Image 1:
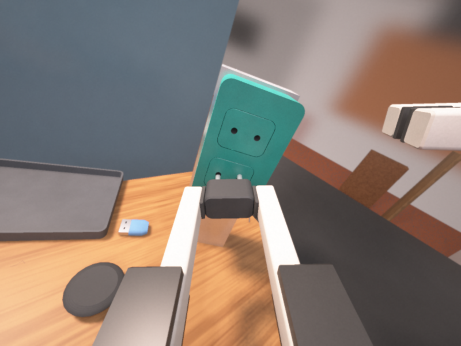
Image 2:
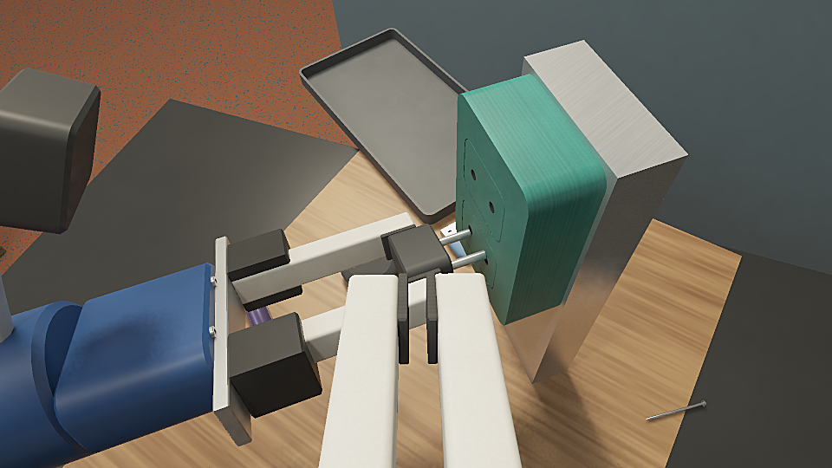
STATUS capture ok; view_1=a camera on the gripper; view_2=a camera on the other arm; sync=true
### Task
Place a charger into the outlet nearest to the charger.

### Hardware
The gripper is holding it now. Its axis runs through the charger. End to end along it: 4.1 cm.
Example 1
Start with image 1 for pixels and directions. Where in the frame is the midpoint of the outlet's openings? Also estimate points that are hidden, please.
(228, 177)

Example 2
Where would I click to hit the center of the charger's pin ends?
(228, 176)

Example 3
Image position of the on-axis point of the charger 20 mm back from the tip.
(229, 190)

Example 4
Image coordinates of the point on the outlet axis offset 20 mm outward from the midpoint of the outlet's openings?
(228, 191)

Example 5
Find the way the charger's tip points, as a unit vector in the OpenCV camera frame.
[-0.01, -0.54, 0.84]

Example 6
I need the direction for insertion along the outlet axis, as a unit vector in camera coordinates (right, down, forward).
[-0.01, -0.54, 0.84]

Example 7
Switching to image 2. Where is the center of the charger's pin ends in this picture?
(477, 243)

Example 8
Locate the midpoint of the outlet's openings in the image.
(477, 244)

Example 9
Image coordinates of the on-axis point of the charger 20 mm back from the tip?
(439, 255)

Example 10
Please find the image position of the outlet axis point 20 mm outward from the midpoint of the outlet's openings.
(440, 257)

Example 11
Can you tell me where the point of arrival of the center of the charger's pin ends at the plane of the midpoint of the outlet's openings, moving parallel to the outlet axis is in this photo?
(477, 243)

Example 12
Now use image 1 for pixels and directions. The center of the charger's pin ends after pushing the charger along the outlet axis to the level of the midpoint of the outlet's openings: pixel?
(228, 176)

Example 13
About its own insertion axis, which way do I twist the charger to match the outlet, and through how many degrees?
Clockwise, through 19 degrees.

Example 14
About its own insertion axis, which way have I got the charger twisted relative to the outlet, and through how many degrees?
Counterclockwise, through 19 degrees.

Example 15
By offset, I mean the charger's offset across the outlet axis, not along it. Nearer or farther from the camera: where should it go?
farther
